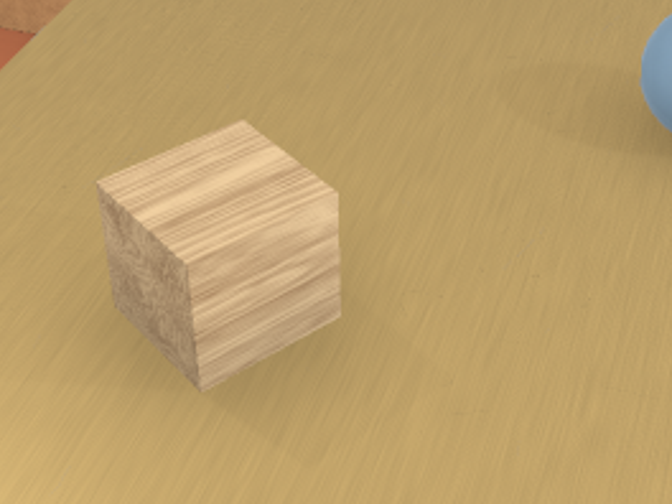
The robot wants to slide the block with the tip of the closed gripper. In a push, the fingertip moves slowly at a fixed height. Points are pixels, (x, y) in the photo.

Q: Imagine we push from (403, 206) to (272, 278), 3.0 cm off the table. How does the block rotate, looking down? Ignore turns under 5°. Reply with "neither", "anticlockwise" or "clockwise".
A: clockwise
